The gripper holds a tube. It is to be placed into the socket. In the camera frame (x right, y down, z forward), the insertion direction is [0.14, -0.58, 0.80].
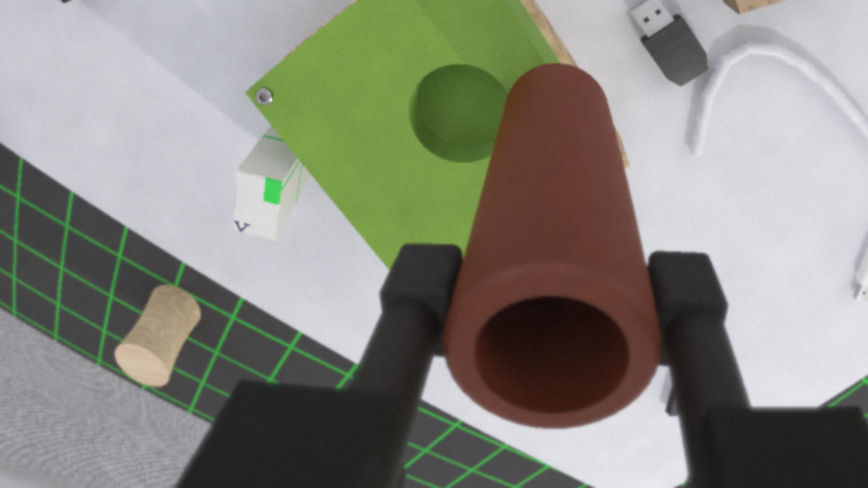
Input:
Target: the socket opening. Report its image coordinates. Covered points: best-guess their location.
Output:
(460, 114)
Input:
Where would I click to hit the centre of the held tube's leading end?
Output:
(557, 113)
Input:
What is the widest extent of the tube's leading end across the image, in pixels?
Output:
104 px
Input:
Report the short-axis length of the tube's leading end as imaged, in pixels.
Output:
97 px
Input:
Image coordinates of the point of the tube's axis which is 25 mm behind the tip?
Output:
(556, 144)
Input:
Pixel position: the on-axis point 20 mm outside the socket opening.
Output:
(449, 137)
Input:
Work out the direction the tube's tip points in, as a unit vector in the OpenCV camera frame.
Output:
[0.14, -0.58, 0.80]
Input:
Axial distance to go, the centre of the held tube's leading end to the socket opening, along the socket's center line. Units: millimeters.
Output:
6.3 mm
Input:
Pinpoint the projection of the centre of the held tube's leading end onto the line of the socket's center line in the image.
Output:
(457, 121)
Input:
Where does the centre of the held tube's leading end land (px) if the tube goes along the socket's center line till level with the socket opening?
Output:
(557, 106)
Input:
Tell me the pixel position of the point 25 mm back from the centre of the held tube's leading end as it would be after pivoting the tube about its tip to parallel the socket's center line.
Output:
(556, 144)
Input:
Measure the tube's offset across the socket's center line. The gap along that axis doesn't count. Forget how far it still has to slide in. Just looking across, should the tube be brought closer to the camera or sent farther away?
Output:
farther away
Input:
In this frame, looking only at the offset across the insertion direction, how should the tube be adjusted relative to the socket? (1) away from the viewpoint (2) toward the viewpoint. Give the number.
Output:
1
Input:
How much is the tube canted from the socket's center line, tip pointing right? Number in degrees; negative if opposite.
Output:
0
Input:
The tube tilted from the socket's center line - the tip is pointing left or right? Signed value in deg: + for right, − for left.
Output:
0
